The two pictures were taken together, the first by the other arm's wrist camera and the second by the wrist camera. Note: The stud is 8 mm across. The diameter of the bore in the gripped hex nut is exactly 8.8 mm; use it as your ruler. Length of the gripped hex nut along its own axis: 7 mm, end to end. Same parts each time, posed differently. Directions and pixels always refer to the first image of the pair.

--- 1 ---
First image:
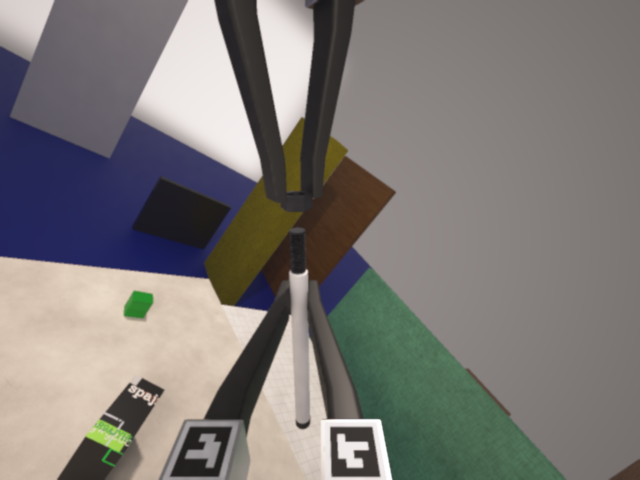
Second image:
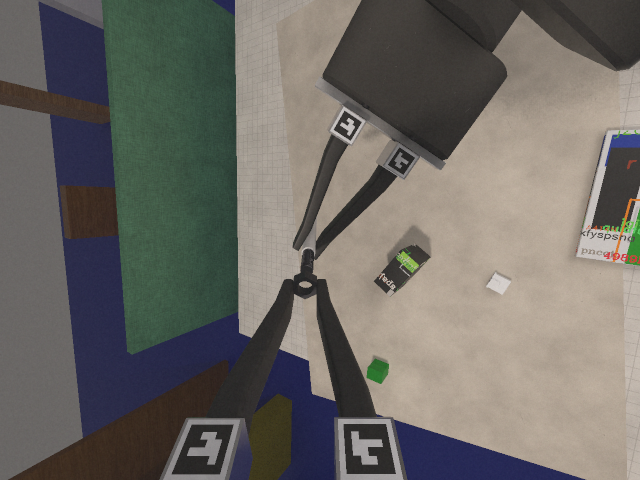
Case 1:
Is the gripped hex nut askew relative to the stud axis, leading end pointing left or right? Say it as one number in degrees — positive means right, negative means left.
0.0
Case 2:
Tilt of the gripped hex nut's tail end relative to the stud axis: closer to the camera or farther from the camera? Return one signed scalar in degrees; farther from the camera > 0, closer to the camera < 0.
0.0

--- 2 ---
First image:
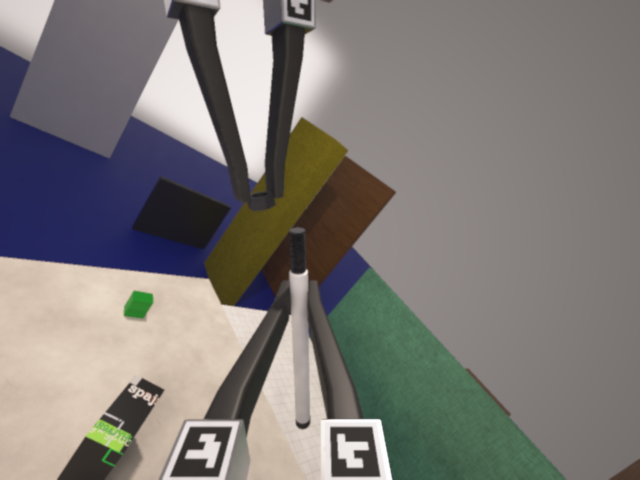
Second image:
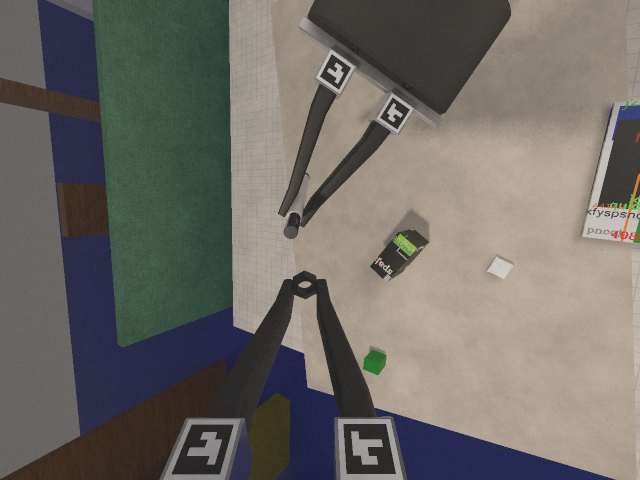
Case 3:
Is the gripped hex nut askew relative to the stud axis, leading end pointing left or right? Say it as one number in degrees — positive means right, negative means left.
6.6
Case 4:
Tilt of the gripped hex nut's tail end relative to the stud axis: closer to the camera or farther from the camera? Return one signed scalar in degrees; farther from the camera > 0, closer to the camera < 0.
-2.7

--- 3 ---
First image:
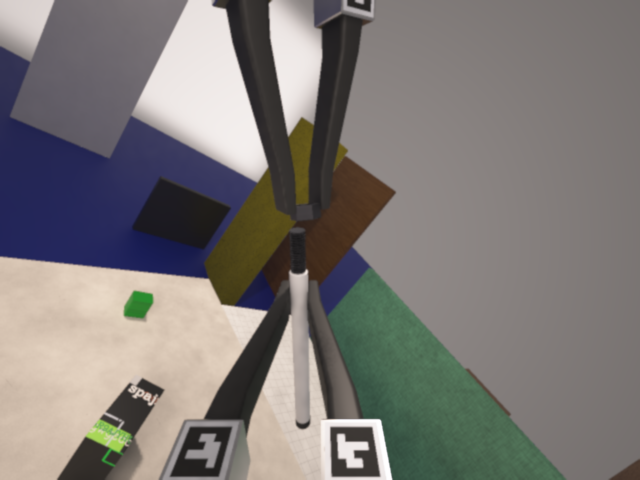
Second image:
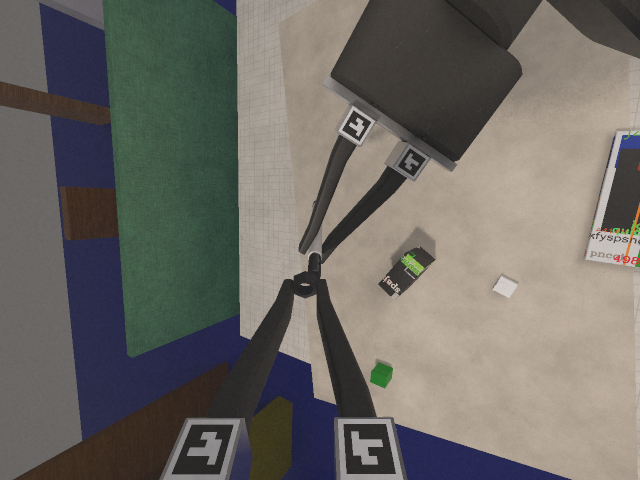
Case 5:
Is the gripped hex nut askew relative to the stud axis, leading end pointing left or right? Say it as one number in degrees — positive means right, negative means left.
5.0
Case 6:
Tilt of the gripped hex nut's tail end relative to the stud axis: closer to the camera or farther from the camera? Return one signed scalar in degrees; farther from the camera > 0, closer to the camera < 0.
9.8

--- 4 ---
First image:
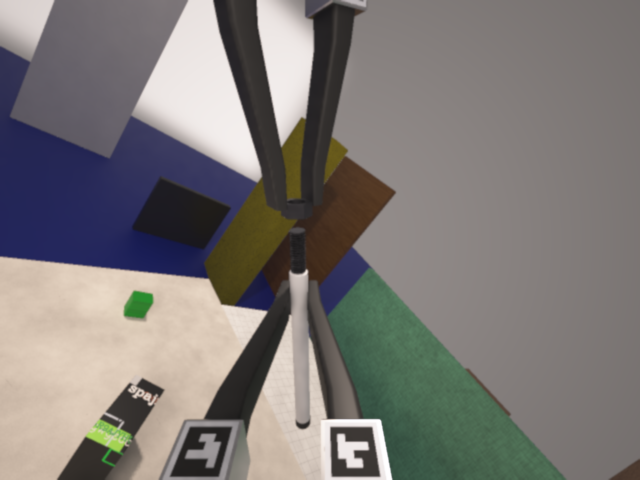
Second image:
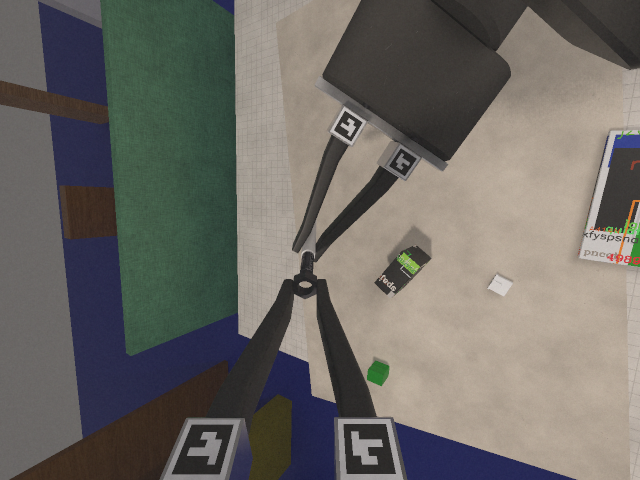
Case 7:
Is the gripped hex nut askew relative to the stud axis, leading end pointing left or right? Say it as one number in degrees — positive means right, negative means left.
0.0
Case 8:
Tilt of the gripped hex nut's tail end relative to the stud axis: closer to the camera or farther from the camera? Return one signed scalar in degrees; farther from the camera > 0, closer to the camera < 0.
0.0

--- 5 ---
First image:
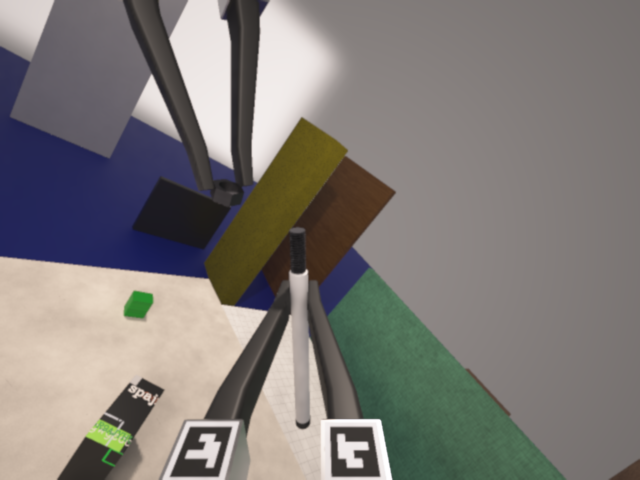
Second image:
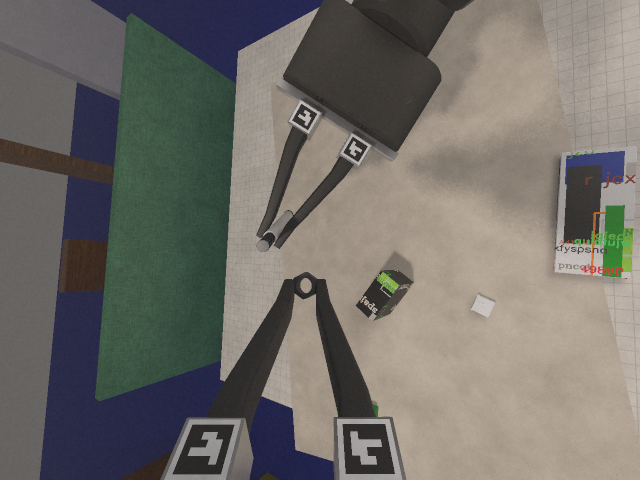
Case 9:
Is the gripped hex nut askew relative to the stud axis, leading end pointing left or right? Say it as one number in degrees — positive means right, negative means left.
-19.9
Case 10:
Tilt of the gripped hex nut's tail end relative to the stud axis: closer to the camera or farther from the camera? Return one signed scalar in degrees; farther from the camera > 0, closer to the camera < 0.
-14.7

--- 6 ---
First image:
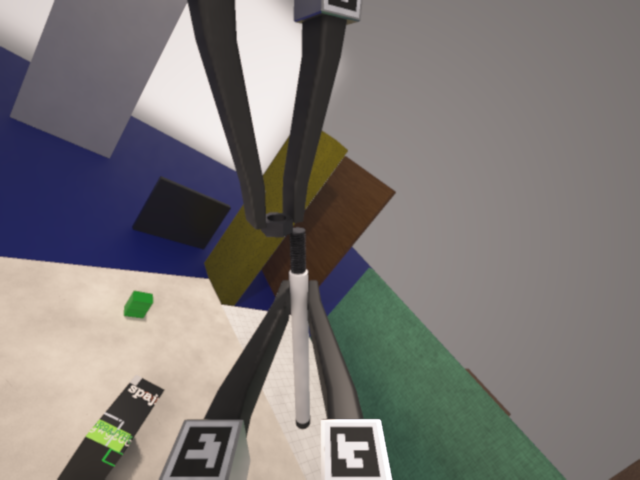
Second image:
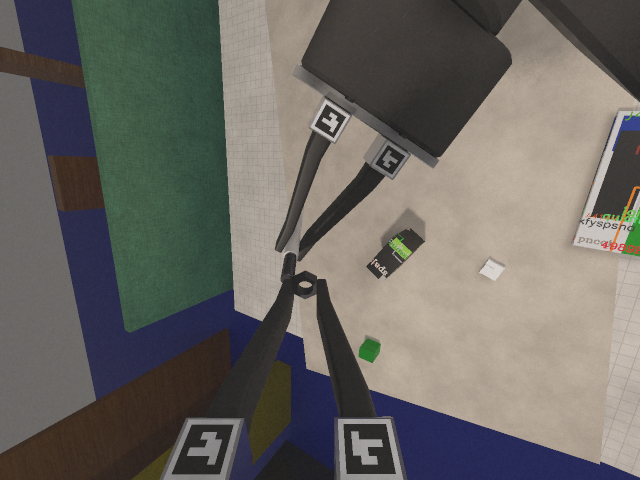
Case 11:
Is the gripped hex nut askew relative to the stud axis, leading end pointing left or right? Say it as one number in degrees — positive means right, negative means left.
-2.8
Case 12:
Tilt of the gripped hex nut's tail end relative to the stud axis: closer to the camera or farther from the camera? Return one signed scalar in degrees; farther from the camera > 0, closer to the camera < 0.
-5.6
